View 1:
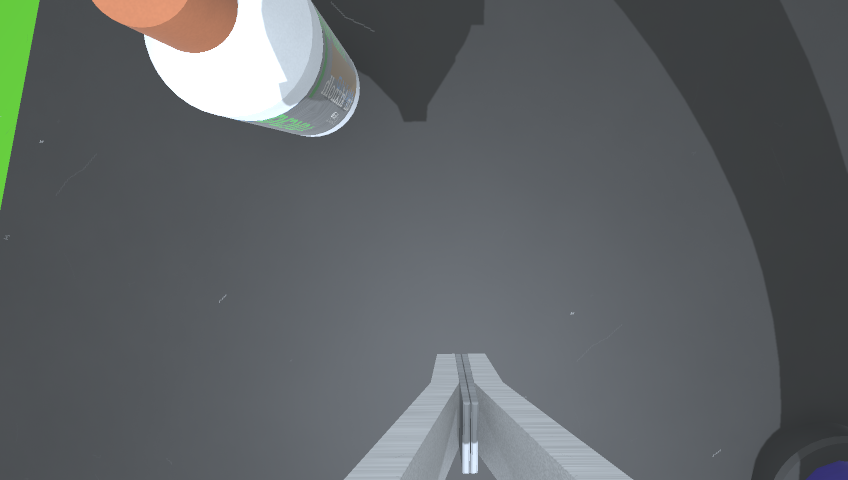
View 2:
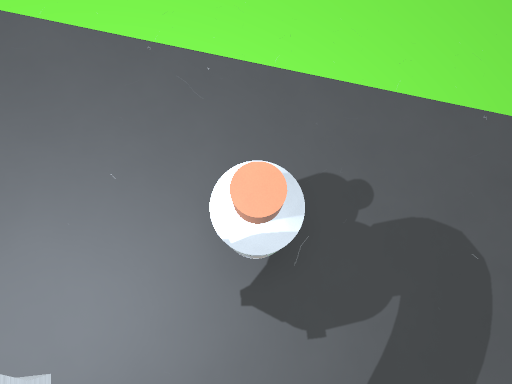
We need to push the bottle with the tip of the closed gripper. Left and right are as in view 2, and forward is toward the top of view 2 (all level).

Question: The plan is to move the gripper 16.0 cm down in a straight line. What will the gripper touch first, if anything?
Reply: Nothing
